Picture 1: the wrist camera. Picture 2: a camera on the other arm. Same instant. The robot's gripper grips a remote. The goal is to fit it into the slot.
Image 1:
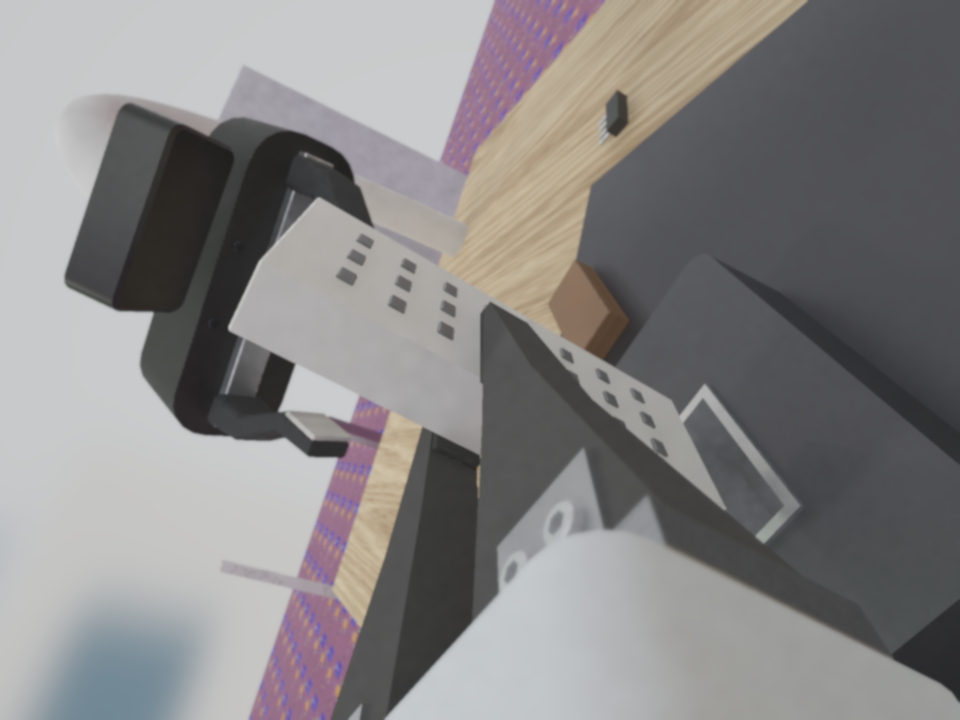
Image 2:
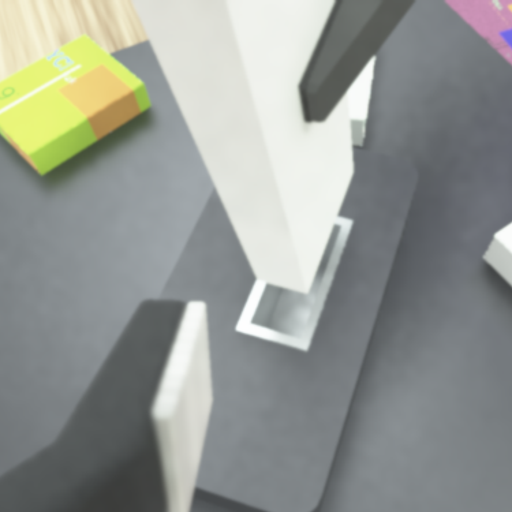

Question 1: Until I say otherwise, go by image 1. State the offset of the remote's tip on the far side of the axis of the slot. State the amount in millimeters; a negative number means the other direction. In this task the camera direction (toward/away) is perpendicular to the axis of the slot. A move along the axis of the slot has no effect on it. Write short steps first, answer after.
Image 1: tip at [675, 469], slot at [718, 468]
Image 2: tip at [307, 225], slot at [297, 272]
Let g be the gap along the axis, d the offset away from image 1's camera, and s the offset downward in image 1
s ≈ 4.6 mm
In image 1 it looks 10.0 mm out along the axis: 0.75 g + 0.67 d - 0.01 s = 10.0
In image 2 it looks 15.4 mm out along the axis: 0.53 g - 0.84 d + 0.11 s = 15.4
Solving: g = 18.7 mm, d = -5.9 mm
Answer: -5.9

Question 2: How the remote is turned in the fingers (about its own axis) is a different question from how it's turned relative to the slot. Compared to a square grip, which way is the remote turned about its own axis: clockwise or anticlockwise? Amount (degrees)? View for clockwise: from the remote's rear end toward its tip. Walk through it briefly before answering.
Across its tip, its midline runs from [657, 489] to [695, 449]
Square in the fingers, that would run from [657, 489] to [695, 449]
So it's rolled about 0°
Answer: 0°

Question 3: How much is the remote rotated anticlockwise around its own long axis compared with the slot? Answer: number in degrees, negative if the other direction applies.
-2

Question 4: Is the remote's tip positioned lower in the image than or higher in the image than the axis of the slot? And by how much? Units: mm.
4.6 mm lower

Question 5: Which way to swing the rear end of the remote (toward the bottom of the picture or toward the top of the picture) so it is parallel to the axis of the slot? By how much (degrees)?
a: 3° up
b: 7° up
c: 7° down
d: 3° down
c

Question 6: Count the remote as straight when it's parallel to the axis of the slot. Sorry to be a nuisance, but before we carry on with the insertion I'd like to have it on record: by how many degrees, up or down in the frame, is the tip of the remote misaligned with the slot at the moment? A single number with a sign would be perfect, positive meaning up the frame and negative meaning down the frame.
-7°

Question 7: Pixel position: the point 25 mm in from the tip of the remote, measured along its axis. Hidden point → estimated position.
[602, 430]

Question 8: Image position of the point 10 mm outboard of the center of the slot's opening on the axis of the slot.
[692, 458]

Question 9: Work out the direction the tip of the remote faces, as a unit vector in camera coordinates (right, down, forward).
[0.85, 0.46, 0.25]

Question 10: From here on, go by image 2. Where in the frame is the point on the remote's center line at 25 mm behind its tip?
[297, 179]

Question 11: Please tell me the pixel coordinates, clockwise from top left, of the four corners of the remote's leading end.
[307, 163], [351, 173], [306, 292], [260, 280]

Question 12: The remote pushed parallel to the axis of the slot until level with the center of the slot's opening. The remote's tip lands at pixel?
[307, 256]

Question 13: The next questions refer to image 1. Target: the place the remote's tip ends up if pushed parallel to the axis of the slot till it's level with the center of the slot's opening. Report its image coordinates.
[727, 488]

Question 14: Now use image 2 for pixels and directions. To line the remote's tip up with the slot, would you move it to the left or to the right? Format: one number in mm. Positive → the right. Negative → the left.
-3.7

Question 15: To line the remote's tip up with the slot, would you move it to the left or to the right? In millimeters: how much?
3.7 mm left
